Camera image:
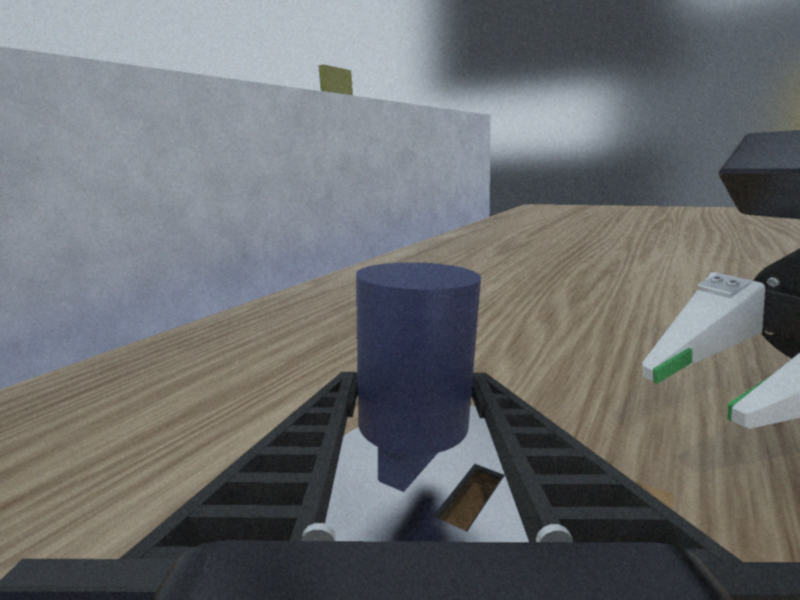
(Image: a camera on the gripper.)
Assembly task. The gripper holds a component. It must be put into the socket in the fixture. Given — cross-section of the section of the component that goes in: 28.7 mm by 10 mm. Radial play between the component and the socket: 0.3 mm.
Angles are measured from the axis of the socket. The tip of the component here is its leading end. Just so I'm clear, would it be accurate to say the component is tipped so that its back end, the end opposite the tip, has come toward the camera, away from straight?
No
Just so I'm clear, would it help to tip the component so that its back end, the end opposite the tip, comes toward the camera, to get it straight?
Yes
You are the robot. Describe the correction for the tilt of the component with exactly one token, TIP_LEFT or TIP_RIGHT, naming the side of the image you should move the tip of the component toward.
TIP_RIGHT
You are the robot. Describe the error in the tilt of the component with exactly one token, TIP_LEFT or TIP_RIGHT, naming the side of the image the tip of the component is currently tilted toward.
TIP_LEFT
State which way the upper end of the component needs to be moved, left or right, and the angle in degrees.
Left, 4 degrees
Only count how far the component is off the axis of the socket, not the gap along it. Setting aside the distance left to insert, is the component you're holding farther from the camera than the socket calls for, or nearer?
Farther
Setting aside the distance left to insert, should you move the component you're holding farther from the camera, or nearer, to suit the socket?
Nearer
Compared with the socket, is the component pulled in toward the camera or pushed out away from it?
Pushed out
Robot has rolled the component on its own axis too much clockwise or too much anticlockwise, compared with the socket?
anticlockwise
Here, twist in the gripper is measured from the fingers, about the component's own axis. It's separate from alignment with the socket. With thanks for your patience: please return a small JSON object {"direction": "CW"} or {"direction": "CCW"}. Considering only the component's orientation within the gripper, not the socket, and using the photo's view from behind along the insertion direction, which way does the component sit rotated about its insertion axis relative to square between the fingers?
{"direction": "CW"}
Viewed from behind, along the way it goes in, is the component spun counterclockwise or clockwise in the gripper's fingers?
clockwise
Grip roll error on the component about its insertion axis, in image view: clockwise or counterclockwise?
clockwise
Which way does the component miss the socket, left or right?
left
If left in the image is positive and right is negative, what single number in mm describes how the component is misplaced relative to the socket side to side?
+21 mm
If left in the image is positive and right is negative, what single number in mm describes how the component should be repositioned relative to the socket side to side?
-21 mm
